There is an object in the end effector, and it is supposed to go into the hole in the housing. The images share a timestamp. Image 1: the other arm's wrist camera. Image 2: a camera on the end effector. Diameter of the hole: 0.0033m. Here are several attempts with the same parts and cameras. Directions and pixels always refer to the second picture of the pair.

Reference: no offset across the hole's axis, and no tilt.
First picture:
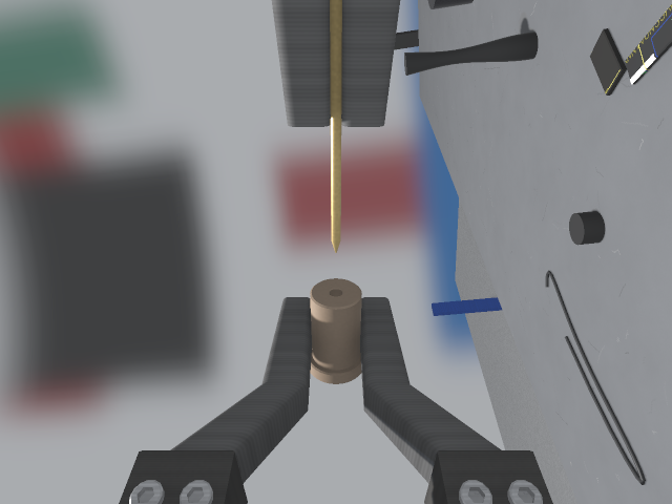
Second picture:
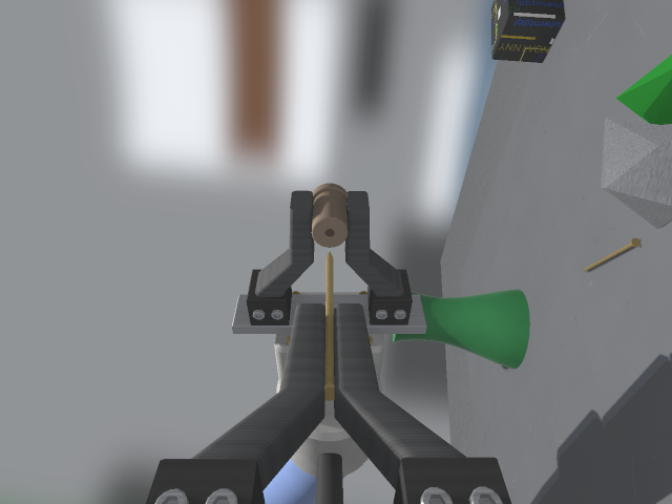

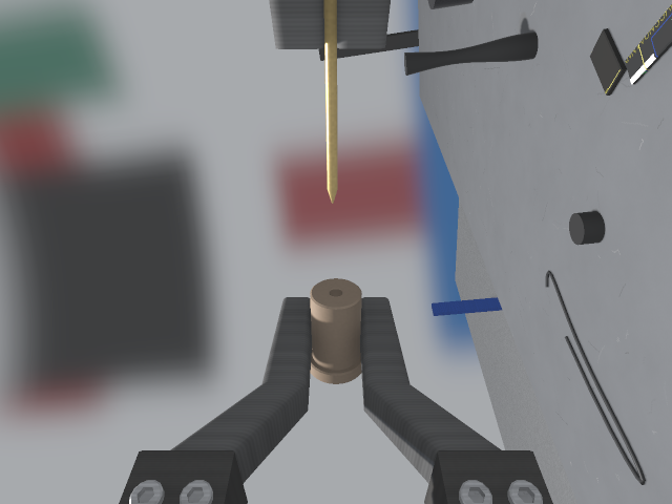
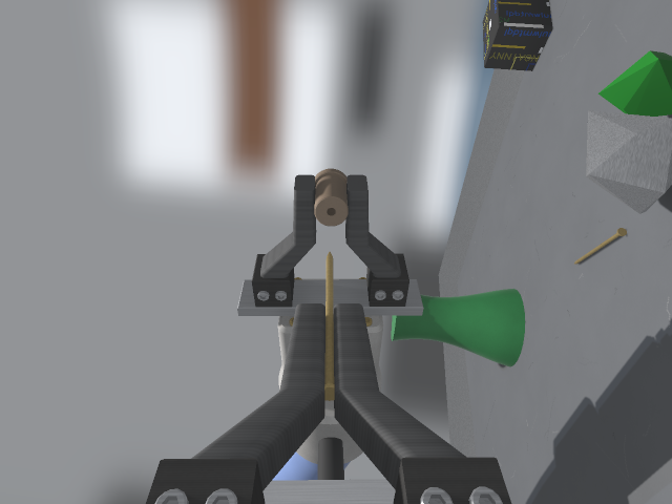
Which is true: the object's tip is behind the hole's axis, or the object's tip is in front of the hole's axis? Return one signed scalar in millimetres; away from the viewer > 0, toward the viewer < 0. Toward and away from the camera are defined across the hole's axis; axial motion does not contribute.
+2
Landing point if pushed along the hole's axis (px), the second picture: [329, 216]

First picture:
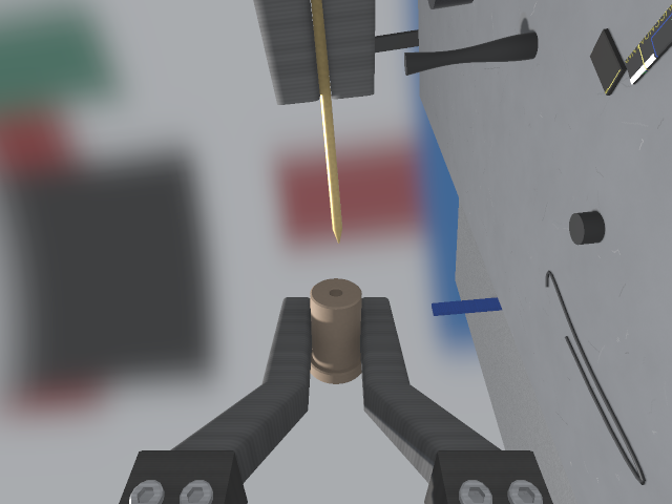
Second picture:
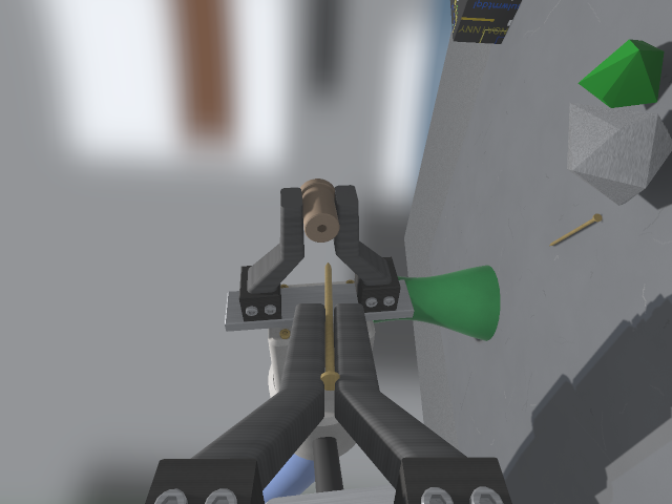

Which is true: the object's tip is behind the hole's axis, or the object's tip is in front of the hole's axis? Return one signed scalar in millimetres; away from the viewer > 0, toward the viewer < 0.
+3
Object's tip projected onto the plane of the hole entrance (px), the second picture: [323, 236]

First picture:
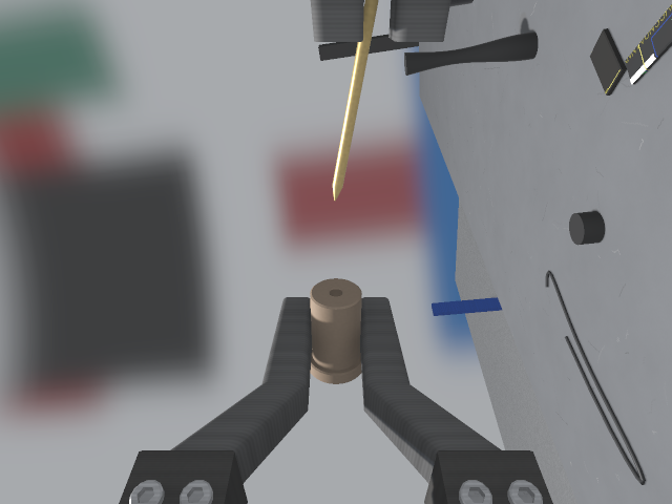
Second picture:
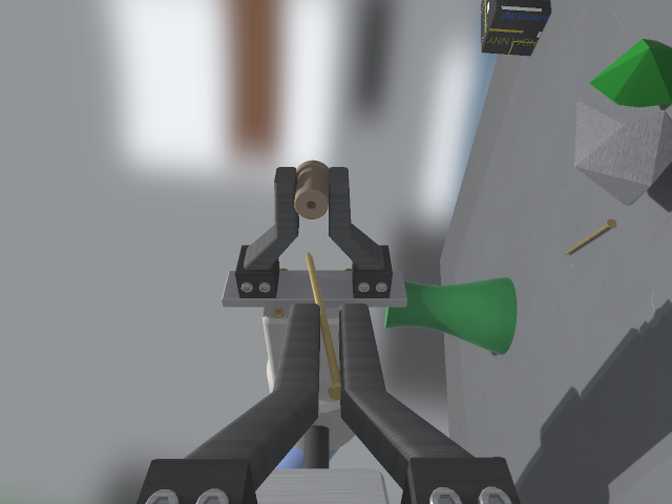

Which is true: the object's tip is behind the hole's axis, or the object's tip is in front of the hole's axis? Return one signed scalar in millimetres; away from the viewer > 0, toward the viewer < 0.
+3
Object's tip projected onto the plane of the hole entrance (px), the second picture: [310, 212]
